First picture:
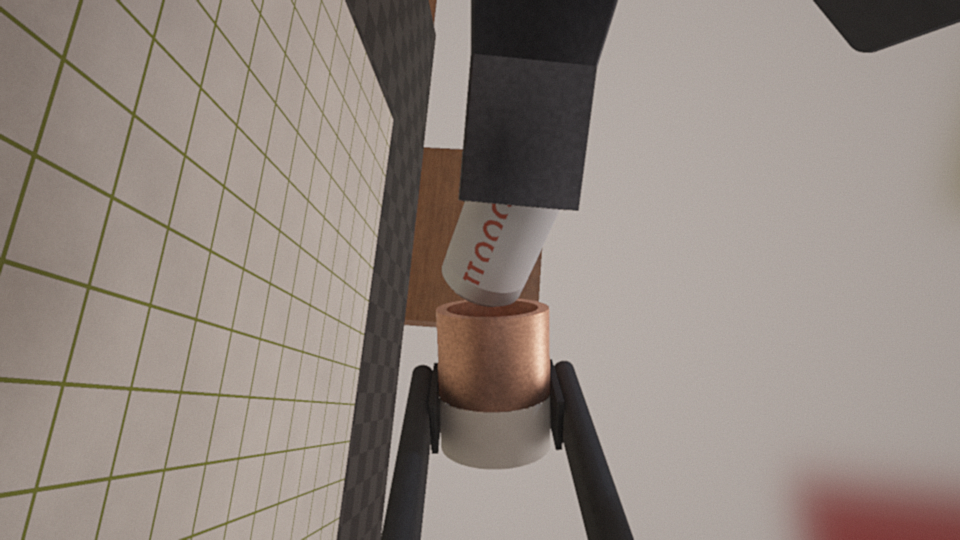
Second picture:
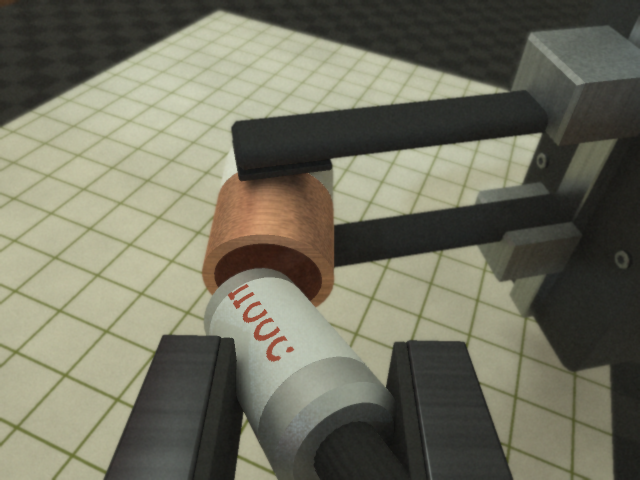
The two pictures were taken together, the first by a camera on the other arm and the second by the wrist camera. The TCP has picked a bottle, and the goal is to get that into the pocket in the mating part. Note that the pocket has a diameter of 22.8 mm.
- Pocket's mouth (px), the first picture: x=492, y=307
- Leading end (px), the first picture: x=479, y=284
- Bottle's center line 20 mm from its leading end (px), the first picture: x=506, y=219
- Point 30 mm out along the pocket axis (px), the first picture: x=489, y=184
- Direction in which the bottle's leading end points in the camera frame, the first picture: [-0.32, 0.77, 0.55]
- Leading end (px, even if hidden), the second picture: x=250, y=308
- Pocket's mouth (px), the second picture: x=268, y=280
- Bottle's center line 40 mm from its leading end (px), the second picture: x=340, y=442
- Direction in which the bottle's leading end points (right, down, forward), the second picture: [-0.44, -0.39, 0.81]
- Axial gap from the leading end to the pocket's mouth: 5.3 mm
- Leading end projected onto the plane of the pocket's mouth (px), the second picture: x=252, y=288
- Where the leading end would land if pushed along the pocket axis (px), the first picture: x=479, y=305
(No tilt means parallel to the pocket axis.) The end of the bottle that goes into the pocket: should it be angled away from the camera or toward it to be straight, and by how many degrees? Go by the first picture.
Toward the camera, 28°
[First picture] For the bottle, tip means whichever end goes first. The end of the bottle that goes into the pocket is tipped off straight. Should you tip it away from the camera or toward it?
toward
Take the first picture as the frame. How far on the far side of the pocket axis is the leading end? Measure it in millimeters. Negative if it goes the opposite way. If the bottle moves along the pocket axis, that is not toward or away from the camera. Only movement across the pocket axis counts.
+3.5
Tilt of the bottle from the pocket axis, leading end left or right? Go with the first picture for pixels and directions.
Left
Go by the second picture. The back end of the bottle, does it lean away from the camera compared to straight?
No
